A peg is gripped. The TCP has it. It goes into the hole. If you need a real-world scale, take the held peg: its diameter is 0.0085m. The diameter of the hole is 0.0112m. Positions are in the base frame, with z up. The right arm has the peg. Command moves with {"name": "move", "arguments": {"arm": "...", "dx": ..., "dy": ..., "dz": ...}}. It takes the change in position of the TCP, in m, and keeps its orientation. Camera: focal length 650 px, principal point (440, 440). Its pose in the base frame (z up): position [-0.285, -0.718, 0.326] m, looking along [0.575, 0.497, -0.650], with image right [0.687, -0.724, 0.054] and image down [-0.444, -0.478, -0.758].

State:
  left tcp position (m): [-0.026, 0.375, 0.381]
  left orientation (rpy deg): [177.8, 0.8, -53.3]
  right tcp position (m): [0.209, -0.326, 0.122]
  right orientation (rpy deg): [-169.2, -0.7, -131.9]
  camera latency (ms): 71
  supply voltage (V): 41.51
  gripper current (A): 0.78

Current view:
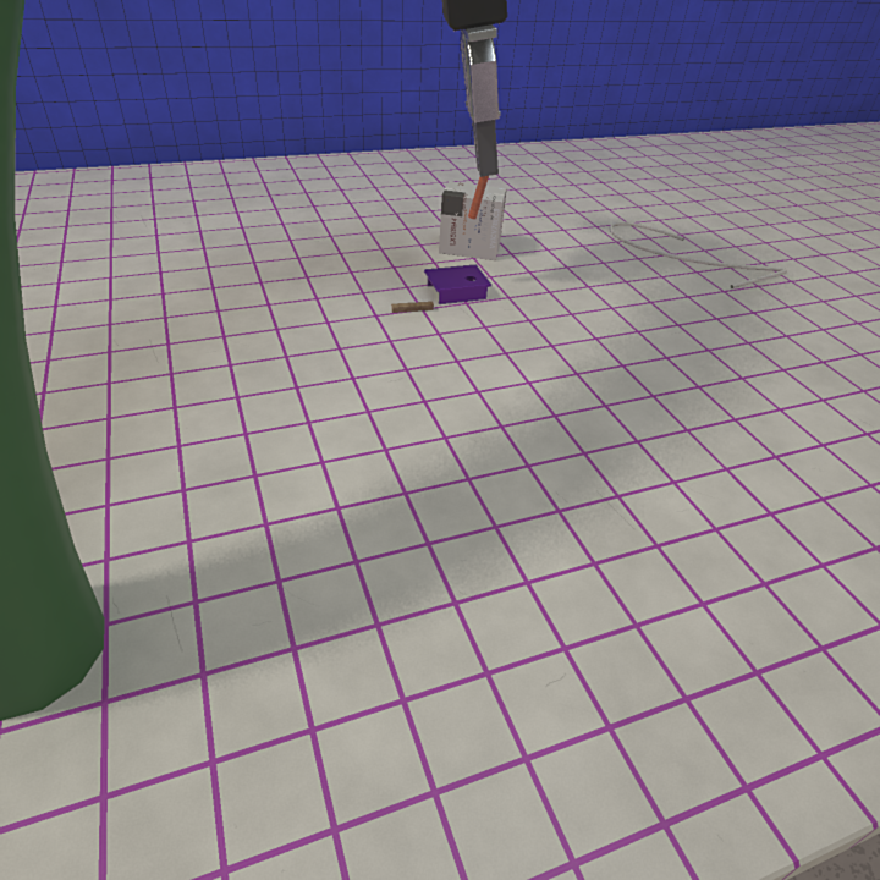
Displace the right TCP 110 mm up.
{"name": "move", "arguments": {"arm": "right", "dx": 0.000, "dy": 0.000, "dz": 0.110}}
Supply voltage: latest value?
41.51 V
